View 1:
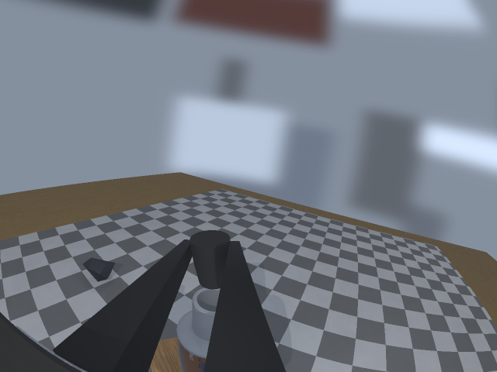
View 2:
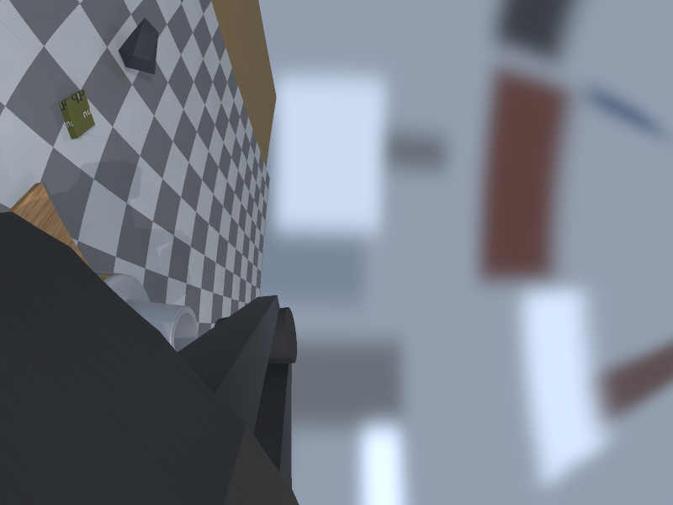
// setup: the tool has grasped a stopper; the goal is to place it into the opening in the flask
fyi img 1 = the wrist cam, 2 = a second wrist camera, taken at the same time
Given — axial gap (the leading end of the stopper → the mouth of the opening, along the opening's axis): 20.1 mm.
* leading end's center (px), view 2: [222, 339]
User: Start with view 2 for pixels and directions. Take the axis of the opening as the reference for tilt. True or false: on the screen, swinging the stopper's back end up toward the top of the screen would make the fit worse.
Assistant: True
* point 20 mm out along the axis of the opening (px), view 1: [214, 280]
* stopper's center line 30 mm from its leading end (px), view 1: [210, 243]
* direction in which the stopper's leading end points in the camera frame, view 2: [-0.99, 0.13, 0.03]
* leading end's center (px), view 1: [213, 280]
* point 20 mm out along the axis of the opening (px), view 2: [222, 341]
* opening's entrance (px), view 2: [185, 337]
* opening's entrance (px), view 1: [213, 300]
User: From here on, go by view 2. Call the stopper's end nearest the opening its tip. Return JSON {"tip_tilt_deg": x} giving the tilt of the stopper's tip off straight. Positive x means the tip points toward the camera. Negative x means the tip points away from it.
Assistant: {"tip_tilt_deg": -4}
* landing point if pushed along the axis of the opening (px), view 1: [211, 299]
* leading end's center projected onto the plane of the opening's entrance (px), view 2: [185, 335]
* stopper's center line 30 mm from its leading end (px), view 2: [282, 335]
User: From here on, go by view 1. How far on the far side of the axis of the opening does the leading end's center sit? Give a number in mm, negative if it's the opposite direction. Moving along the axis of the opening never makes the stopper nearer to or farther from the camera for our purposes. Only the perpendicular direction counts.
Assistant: 0.0
